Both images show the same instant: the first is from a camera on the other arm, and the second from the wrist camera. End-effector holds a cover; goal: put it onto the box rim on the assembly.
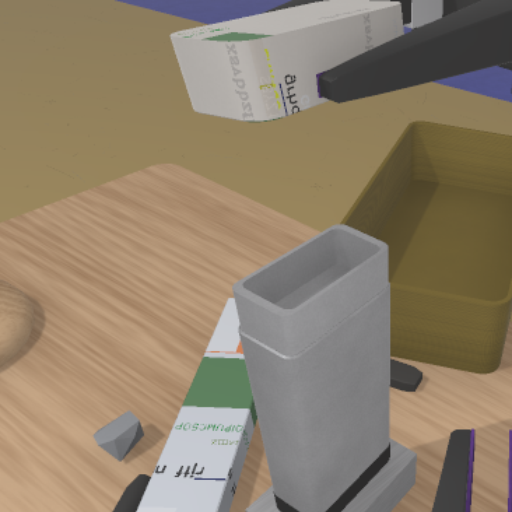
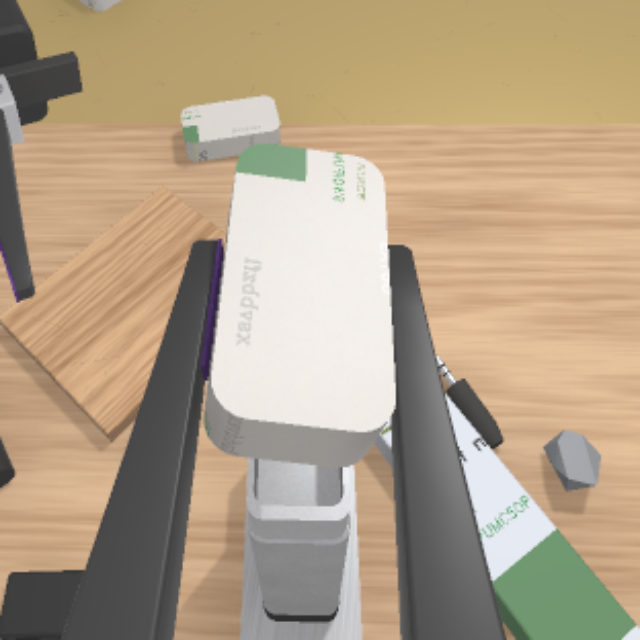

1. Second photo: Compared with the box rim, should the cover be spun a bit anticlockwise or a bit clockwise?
anticlockwise
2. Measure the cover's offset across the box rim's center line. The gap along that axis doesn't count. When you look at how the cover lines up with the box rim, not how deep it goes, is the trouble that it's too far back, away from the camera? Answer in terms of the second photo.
No
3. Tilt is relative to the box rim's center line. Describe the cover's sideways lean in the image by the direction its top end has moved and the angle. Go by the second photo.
Right, 10.0°
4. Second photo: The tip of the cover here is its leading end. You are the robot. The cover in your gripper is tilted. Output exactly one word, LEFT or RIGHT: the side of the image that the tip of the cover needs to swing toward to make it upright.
RIGHT
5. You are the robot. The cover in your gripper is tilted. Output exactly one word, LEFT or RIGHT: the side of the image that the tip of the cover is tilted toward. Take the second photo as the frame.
LEFT
